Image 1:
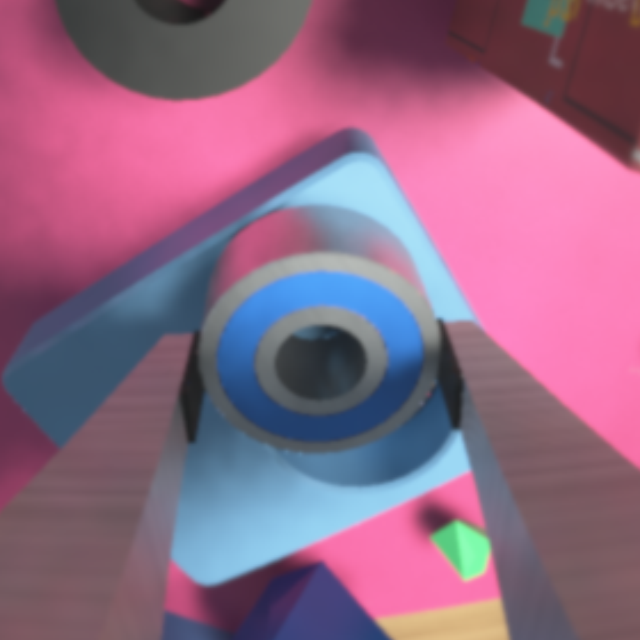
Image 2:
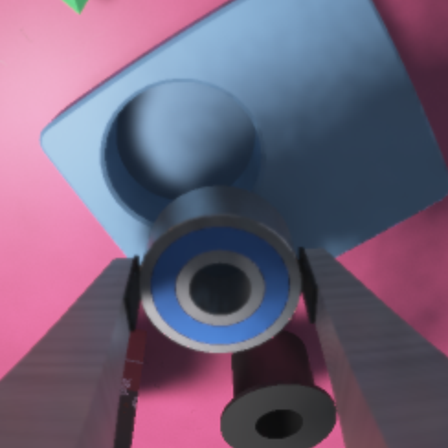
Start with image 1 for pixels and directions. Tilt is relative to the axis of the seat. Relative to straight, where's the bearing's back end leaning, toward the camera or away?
It's leaning away from the camera.

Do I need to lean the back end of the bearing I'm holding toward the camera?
Yes.

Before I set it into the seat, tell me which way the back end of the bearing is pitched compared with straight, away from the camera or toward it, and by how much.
Away from the camera by 3°

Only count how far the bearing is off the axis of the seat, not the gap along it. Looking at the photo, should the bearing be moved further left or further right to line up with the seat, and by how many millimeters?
Further right, 7 mm

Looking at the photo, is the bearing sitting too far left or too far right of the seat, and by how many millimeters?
Too far left, 7 mm

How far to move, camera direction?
26 mm away from the camera.

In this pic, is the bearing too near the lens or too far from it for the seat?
Too near

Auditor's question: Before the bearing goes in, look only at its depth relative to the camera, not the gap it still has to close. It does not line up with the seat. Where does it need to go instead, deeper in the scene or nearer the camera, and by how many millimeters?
Deeper in the scene, 26 mm
